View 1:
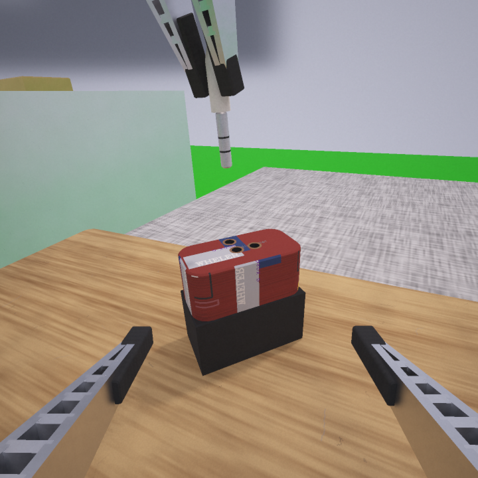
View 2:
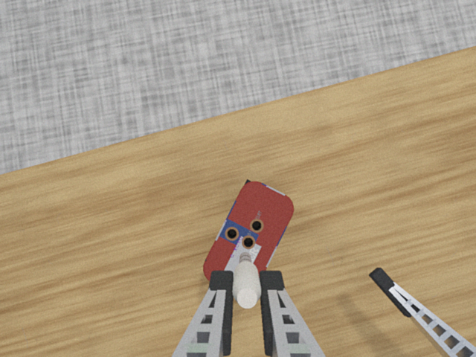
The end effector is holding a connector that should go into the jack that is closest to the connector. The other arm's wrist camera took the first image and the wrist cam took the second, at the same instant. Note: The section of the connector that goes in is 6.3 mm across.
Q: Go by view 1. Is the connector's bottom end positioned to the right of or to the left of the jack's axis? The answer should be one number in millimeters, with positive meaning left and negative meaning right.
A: 3.2
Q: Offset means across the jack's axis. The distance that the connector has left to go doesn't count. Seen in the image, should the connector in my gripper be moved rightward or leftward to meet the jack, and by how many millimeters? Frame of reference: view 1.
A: Rightward, 3.2 mm
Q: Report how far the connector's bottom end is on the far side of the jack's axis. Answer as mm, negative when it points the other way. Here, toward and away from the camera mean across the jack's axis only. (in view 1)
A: 0.3
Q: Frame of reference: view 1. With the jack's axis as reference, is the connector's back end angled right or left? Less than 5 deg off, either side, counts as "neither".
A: neither
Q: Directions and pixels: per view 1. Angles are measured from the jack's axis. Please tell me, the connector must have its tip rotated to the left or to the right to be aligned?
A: To the left.
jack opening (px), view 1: (236,249)
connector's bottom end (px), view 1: (226,167)
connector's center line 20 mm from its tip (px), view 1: (223,131)
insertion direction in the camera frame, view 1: [0.04, 0.90, 0.44]
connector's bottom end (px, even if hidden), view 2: (245,257)
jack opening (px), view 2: (248,242)
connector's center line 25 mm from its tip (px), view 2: (245,270)
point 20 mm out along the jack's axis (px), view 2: (248,245)
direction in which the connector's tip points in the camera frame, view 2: [0.03, 0.03, 1.00]
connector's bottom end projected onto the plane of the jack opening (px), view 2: (244,245)
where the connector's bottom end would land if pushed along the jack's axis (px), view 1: (231,249)
